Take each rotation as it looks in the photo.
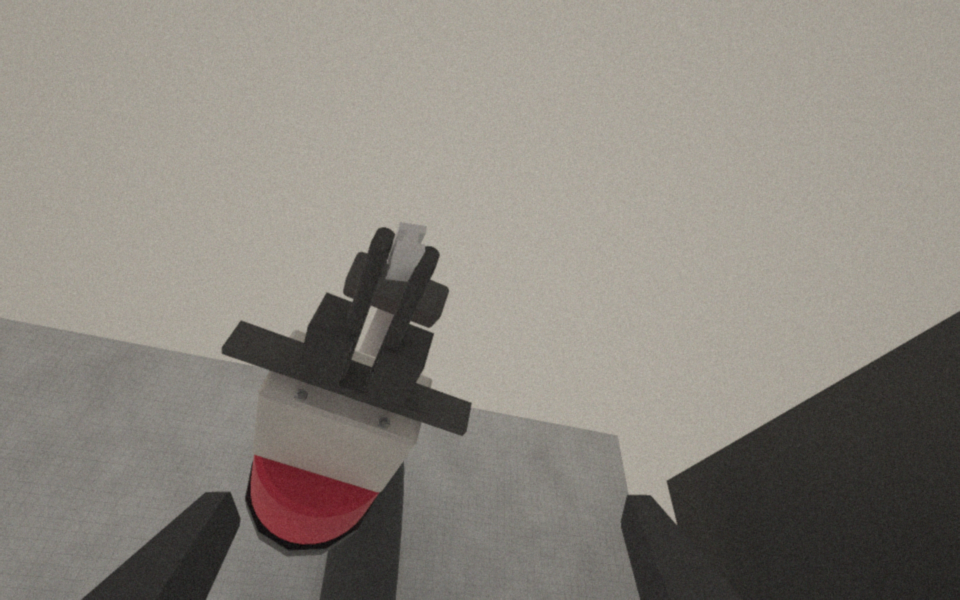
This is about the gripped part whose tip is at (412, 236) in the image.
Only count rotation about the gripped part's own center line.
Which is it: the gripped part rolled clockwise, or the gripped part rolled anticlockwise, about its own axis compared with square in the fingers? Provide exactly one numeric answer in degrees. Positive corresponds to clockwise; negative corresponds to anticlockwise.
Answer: -16
